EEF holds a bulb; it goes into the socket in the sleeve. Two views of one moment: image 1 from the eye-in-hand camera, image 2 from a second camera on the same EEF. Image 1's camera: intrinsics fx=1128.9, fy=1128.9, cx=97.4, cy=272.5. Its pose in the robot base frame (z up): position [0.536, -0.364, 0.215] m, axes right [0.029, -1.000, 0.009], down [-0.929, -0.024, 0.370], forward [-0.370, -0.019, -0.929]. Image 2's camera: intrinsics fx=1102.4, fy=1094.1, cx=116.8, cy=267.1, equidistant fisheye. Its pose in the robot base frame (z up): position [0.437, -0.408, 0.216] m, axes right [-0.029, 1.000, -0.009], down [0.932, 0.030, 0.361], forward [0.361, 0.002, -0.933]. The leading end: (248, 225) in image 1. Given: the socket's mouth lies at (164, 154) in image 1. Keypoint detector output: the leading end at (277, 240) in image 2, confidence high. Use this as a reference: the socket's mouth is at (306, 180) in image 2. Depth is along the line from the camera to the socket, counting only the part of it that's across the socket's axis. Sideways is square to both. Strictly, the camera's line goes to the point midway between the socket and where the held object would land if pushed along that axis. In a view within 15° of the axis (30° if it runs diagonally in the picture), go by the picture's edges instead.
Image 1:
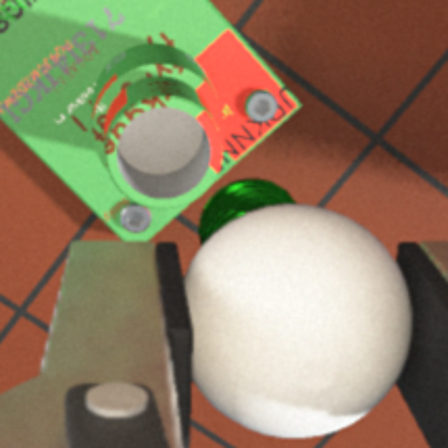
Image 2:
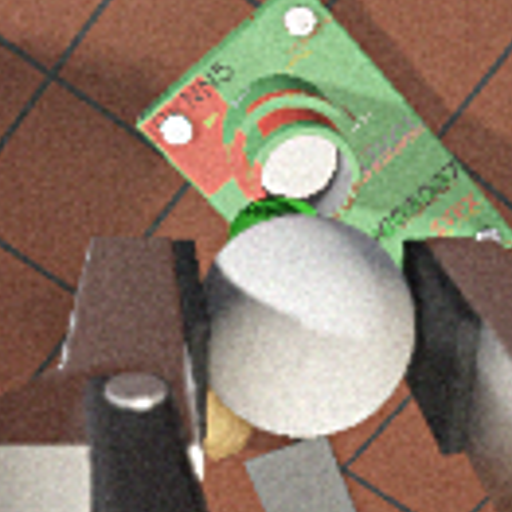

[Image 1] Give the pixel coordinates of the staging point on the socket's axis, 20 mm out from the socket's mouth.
(172, 192)

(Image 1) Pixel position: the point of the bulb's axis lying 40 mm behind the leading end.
(312, 364)

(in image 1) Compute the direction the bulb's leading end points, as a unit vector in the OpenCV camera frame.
[-0.03, -0.38, 0.92]

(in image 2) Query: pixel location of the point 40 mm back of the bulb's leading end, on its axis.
(315, 364)

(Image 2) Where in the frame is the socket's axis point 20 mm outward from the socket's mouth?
(327, 218)

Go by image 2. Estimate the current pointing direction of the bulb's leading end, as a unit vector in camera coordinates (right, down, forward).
[0.03, -0.35, 0.94]

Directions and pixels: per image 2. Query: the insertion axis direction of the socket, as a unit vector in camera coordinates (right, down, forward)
[0.01, -0.36, 0.93]

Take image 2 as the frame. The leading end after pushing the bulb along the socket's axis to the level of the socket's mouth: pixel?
(252, 175)

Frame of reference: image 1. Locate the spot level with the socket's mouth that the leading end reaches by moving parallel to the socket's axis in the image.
(221, 158)

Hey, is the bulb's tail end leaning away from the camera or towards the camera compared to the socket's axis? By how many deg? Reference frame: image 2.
Towards, 1 degree

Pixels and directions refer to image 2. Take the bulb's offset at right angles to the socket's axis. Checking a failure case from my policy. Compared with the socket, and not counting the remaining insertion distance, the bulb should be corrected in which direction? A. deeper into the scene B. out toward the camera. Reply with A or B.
A

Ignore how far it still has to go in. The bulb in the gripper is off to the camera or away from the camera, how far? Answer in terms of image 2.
To the camera, 4.7 mm.

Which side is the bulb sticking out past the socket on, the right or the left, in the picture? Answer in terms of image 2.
left

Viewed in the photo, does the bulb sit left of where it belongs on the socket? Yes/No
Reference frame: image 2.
Yes

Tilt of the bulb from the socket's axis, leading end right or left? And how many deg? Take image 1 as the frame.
Left, 1 degree
